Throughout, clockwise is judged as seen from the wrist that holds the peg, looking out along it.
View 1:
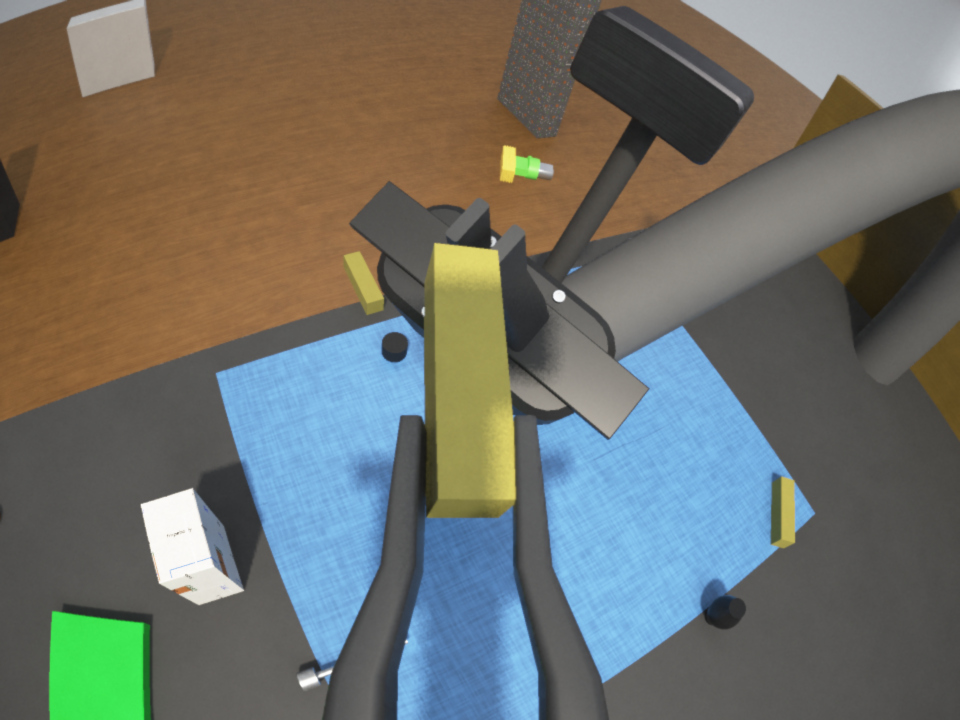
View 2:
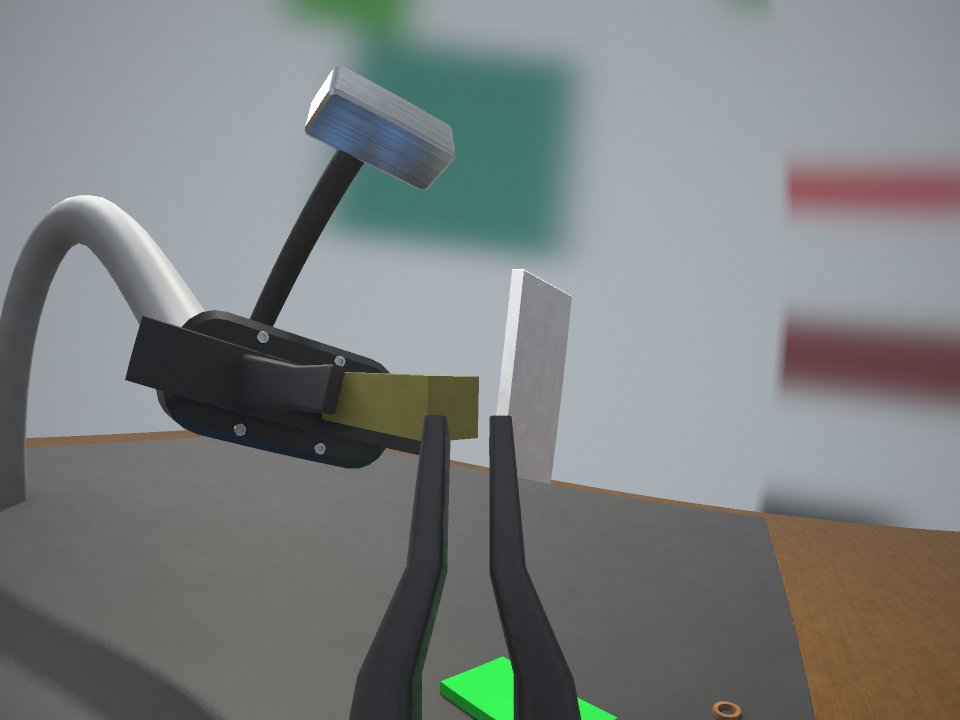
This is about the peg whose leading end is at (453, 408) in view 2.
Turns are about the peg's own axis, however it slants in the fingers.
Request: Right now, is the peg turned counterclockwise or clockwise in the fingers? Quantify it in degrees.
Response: 14 degrees clockwise
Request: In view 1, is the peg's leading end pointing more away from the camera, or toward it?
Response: away
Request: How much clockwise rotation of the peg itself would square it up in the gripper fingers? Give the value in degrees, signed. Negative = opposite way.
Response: -14
